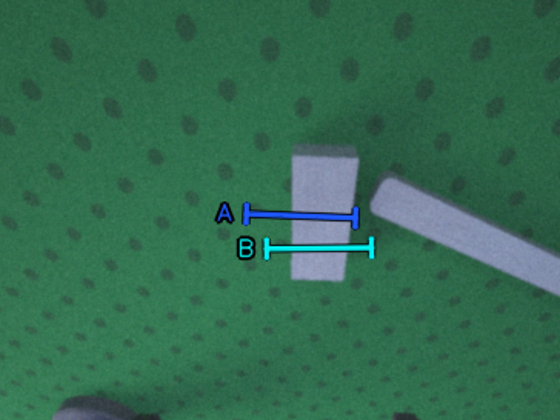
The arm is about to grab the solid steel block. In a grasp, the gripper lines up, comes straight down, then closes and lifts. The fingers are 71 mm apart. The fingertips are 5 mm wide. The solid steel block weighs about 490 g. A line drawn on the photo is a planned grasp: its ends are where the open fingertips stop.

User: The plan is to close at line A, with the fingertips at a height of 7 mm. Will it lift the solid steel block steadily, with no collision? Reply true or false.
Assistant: true
